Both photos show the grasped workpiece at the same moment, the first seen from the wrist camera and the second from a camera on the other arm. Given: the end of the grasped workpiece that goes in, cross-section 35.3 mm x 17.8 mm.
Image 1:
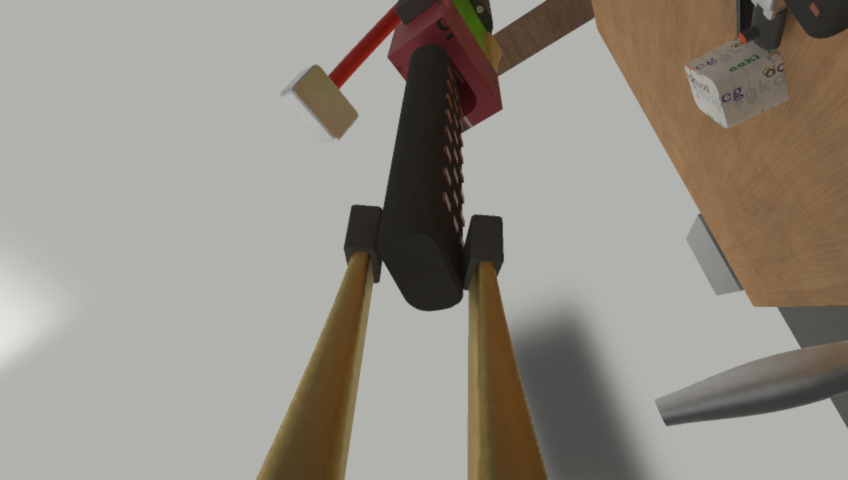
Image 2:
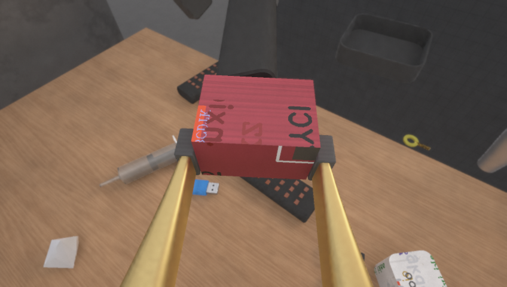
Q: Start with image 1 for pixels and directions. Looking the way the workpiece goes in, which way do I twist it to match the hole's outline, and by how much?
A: Counterclockwise, 18°
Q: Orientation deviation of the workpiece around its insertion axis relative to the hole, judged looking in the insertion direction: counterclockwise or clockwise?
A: clockwise
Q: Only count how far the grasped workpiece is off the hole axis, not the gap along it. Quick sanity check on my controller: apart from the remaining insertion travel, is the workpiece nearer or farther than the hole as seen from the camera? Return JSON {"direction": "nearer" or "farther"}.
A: {"direction": "nearer"}
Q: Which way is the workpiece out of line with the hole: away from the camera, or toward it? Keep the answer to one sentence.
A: It is out of line toward the camera.
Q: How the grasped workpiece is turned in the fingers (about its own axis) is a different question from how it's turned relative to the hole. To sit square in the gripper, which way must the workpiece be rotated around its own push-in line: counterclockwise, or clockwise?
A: It must be rotated clockwise, by 22 degrees.
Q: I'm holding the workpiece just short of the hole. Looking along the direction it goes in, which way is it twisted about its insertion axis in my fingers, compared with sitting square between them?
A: Counterclockwise
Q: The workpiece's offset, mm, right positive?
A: -5 mm
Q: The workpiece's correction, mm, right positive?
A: 5 mm
